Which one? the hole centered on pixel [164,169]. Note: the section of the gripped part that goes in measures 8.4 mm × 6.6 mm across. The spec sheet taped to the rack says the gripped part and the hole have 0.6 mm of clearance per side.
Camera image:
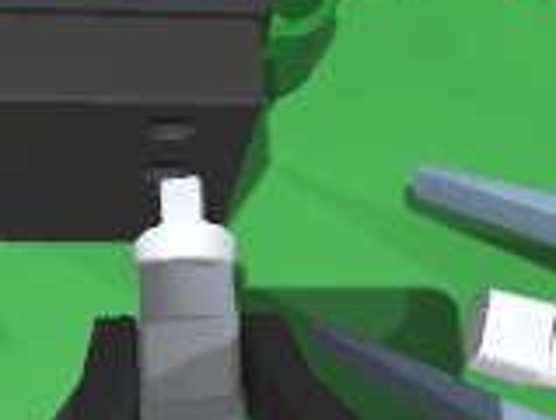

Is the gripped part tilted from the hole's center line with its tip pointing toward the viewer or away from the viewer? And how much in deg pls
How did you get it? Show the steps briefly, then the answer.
Tip at (181, 185)
30 mm back along its center line: (187, 321)
If it were straight, that would be at (185, 329)
The difference has a component of 7.5 px toward the viewer
At about 1.95 px/mm, that's 7.5 / 1.95 = 3.8 mm
Its tail end leans asin(3.8 / 30) = 7° that way, so its tip points away from the viewer
Answer: Away, 7 degrees
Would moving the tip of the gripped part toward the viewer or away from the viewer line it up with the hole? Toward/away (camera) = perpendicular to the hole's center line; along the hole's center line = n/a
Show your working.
Tip at (181, 185), hole at (164, 169)
Gap along the axis ≈ 10.2 mm
Pushed straight in, it lands at (179, 139)
Its miss has a component of 29.9 px toward the viewer
Scale that way ≈ 2.52 px/mm
Offset = 29.9 / 2.52 = 11.9 mm
Answer: Away
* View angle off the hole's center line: 61 degrees
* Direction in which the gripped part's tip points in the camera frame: [-0.01, -0.90, 0.44]
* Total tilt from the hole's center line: 7 degrees
